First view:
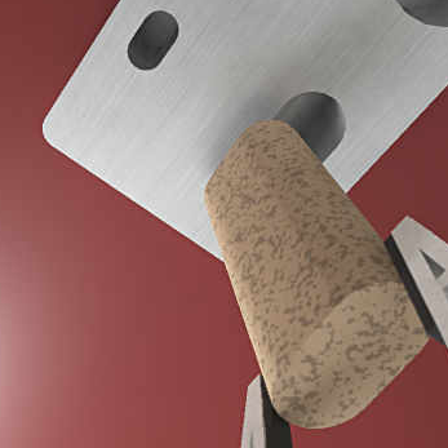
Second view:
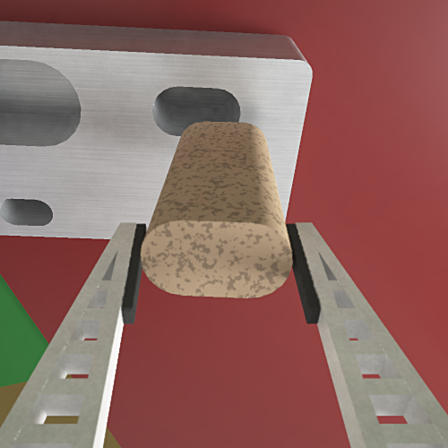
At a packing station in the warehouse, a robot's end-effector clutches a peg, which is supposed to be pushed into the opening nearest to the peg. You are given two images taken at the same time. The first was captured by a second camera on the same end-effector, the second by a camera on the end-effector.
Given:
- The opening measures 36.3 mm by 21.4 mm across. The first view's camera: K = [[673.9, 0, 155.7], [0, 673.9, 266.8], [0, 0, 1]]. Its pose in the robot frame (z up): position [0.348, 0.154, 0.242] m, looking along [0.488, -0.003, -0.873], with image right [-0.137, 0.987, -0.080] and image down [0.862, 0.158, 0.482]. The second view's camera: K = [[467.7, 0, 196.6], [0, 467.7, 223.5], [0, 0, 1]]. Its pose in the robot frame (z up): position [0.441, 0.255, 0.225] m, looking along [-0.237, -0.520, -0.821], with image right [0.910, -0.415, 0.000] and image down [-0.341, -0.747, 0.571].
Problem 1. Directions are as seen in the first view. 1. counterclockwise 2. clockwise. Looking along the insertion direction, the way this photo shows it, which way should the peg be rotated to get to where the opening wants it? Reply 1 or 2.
2
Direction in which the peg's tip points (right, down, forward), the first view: [-0.08, -0.50, 0.86]
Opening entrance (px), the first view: (293, 146)
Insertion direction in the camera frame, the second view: [0.00, -0.57, 0.82]
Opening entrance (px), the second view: (196, 113)
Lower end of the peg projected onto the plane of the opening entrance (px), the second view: (221, 132)
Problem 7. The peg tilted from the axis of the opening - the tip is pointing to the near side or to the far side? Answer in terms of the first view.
Near side
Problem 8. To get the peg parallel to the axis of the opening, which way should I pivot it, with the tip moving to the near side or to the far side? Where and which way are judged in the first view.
Far side
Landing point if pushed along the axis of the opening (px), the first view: (250, 158)
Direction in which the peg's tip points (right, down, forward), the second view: [0.07, -0.44, 0.89]
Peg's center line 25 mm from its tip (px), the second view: (221, 168)
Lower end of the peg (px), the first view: (252, 174)
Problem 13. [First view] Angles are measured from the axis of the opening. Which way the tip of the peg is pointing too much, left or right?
It points too much to the left.
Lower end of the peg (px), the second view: (222, 146)
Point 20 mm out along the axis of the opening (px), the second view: (196, 132)
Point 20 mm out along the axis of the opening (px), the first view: (300, 169)
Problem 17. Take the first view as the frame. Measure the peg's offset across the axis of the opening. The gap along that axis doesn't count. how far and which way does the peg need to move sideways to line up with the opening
14 mm right
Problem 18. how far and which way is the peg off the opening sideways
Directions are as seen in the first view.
14 mm left
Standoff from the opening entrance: 14 mm
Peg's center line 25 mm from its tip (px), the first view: (271, 210)
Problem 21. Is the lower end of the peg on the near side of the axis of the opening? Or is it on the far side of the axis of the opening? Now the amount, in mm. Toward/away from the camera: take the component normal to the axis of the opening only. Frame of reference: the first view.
Far side, 1 mm
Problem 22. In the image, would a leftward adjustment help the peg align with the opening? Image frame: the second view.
Yes
